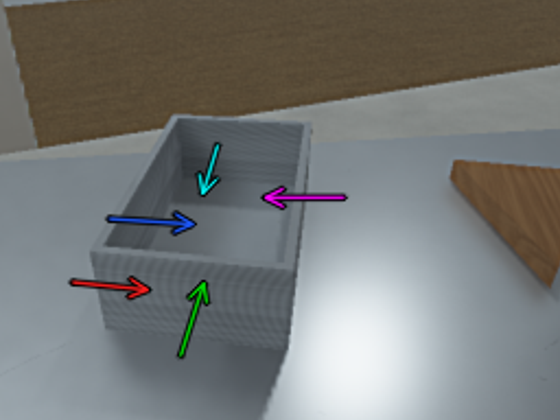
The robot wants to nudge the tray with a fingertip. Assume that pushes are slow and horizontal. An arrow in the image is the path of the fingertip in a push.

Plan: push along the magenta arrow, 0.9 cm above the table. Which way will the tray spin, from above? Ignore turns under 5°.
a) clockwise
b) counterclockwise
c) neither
b
